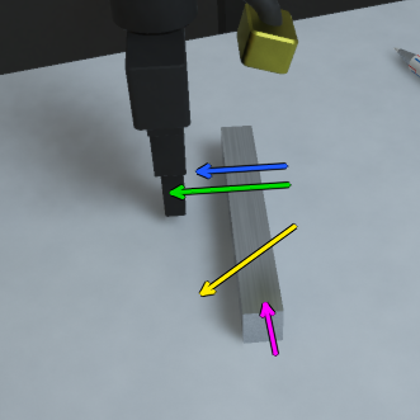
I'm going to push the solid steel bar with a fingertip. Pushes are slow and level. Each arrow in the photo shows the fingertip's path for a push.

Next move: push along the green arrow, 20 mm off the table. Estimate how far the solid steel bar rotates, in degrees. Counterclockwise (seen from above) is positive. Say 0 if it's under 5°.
40
